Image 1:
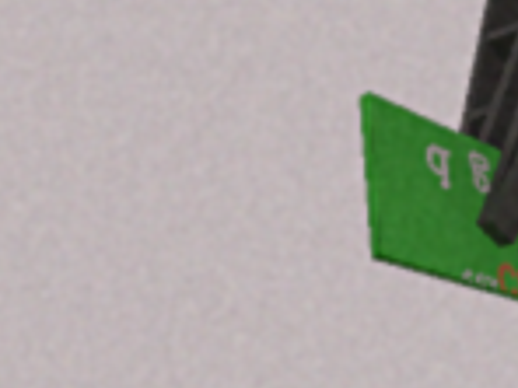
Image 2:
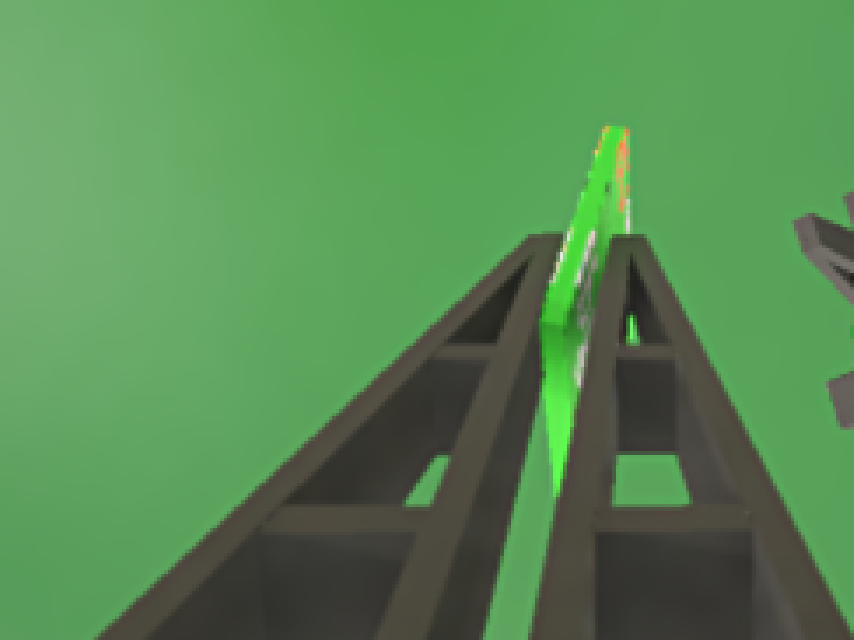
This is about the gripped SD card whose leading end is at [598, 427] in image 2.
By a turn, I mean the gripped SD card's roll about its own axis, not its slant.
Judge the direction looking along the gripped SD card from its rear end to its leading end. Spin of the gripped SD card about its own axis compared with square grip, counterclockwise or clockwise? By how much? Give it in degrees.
clockwise, 9°
